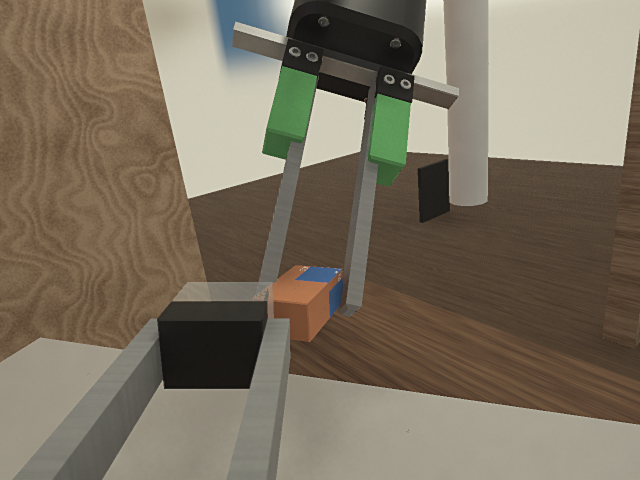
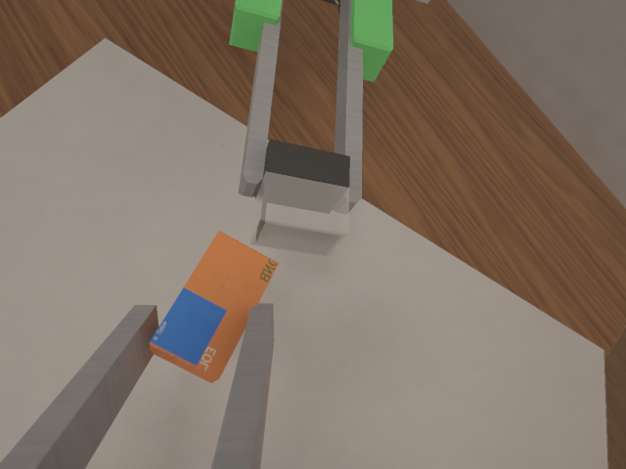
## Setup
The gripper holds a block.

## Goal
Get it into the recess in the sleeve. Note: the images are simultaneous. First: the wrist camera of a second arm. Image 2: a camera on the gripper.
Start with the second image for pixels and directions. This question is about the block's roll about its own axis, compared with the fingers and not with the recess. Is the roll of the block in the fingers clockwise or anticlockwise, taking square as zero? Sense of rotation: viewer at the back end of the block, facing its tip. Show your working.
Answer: Across its tip, its midline runs from (217, 238) to (272, 269)
Square in the fingers, that would run from (217, 243) to (273, 265)
So it's rolled about 19° clockwise
Answer: Clockwise

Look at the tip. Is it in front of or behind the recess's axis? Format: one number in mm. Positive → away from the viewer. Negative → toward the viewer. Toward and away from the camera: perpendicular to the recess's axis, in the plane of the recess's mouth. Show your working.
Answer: The second image: tip at (245, 254), recess at (296, 240)
The first image: tip at (280, 320), recess at (231, 311)
Let g be the gap along the axis, d the offset away from the second image's camera, and s the offset to the right in the second image
s ≈ -15.4 mm
In the second image it looks 5.5 mm out along the axis: 0.92 g + 0.39 d + 0.02 s = 5.5
In the first image it looks 3.6 mm out along the axis: 0.43 g - 0.86 d - 0.25 s = 3.6
Solving: g = 5.1 mm, d = 2.8 mm
Answer: 2.8

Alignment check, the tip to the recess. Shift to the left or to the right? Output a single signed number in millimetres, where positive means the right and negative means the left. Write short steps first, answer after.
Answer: Tip at (245, 254), recess at (296, 240)
Gap along the axis ≈ 5.1 mm
Pushed straight in, it lands at (246, 238)
Its miss has a component of 49.9 px to the left
Scale that way ≈ 3.25 px/mm
Offset = 49.9 / 3.25 = 15.4 mm
Answer: 15.4

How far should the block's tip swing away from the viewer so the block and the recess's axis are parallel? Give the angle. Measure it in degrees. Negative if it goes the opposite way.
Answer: -4

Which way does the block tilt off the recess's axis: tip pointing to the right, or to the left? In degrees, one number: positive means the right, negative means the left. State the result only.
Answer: 20

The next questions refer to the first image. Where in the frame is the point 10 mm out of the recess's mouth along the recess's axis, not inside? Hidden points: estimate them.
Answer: (237, 299)

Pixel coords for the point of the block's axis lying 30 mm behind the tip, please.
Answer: (313, 288)

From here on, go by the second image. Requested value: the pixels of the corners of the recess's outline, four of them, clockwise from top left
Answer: (264, 222), (341, 235), (324, 254), (255, 244)

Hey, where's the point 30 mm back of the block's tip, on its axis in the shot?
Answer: (194, 342)

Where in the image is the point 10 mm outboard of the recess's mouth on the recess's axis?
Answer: (294, 270)

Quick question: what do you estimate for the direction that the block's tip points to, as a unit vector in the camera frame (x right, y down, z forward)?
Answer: [0.39, -0.79, 0.47]

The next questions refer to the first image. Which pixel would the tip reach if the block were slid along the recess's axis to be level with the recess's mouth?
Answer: (279, 326)

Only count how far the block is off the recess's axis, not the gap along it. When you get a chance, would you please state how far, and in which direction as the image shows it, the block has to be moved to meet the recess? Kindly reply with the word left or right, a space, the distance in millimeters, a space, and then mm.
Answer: left 15.6 mm

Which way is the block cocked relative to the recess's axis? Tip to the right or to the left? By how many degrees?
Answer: Left, 19 degrees
